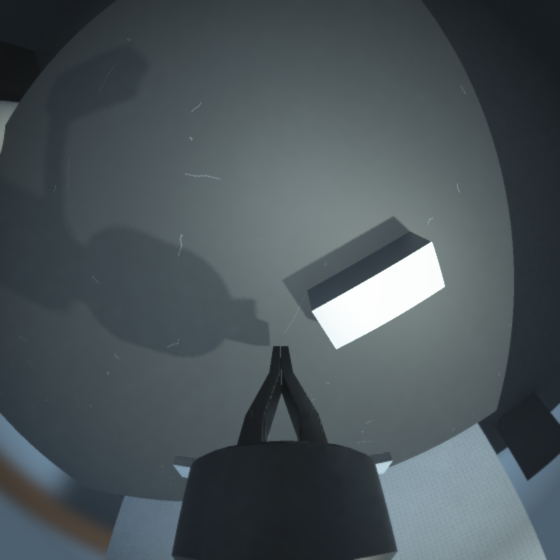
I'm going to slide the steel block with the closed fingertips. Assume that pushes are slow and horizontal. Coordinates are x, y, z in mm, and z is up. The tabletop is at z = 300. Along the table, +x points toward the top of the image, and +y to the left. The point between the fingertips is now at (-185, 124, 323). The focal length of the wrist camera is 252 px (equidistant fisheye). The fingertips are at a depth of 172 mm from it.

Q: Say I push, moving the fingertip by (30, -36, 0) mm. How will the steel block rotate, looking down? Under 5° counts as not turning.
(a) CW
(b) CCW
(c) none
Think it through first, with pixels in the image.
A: The push goes from (280, 357) to (335, 321).
In the image, it goes mostly right.
The center of mass is at (376, 288). Projected to the push's height, it's at (380, 293).
The push's line passes through the center of mass.
Pushing right, through the center of mass, slides it with almost no turn.
Answer: c
